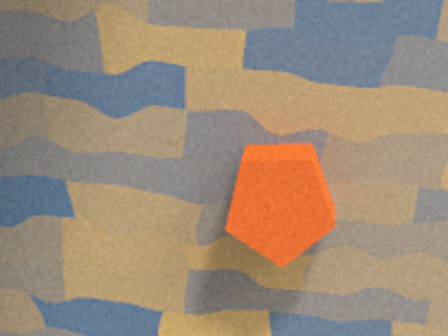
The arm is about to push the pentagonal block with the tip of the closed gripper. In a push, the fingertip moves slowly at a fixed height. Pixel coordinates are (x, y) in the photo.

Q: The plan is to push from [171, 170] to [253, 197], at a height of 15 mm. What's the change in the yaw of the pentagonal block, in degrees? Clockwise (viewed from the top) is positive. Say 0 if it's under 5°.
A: 0
